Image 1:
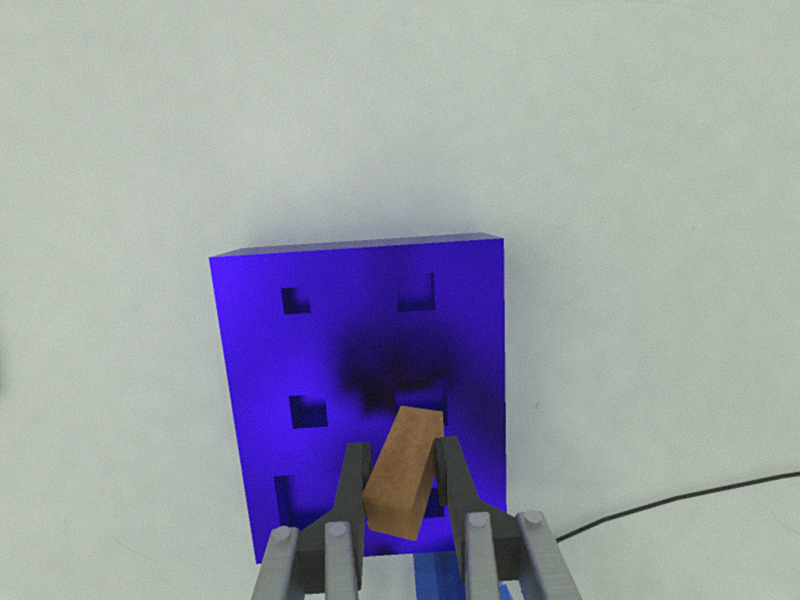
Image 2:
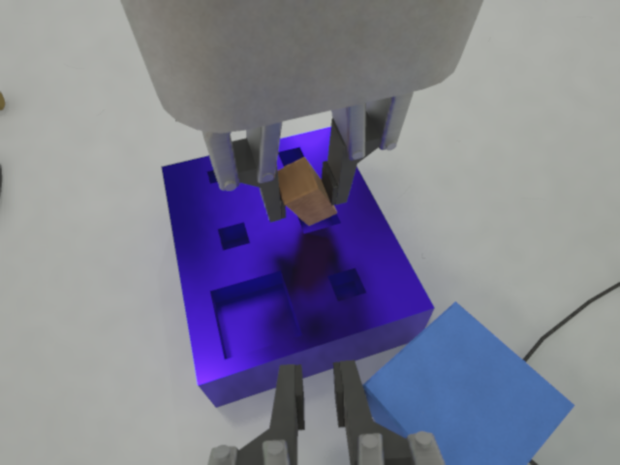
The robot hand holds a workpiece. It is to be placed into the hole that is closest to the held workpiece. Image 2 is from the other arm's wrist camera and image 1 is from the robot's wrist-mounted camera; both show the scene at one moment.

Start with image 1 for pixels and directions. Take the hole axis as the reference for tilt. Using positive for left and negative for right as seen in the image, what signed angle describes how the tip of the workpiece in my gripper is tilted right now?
-22°
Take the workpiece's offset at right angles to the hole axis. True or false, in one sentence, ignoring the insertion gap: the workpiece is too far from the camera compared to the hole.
True, it is too far from the camera.
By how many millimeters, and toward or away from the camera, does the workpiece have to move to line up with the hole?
3.2 mm toward the camera.
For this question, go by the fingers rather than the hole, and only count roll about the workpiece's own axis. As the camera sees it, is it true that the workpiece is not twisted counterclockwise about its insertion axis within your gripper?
No
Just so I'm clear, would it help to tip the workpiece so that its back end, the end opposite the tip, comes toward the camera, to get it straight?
Yes
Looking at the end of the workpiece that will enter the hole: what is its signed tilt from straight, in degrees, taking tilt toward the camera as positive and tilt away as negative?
16°
